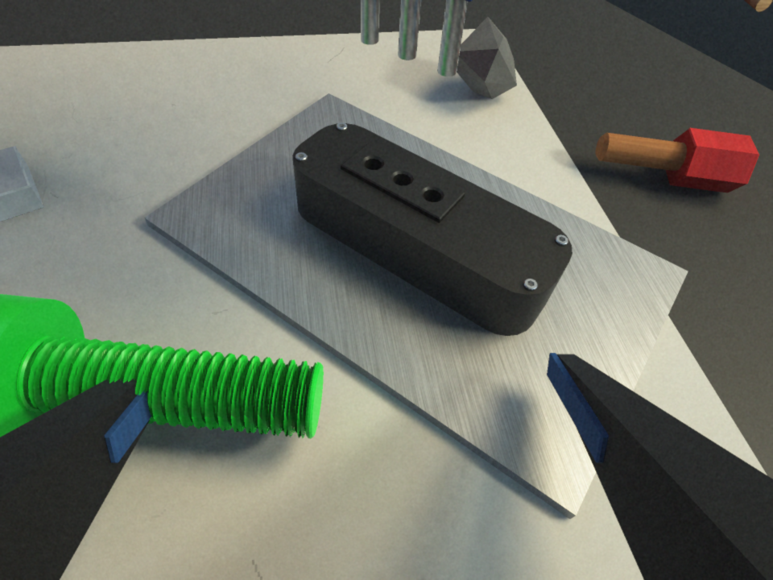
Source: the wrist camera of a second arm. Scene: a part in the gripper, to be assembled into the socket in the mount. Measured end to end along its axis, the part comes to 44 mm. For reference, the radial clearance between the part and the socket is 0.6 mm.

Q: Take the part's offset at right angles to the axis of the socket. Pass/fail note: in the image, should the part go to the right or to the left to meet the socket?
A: To the right
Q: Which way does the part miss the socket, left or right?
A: left
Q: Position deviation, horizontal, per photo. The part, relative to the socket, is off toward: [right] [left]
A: Left
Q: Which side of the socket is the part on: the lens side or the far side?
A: the lens side
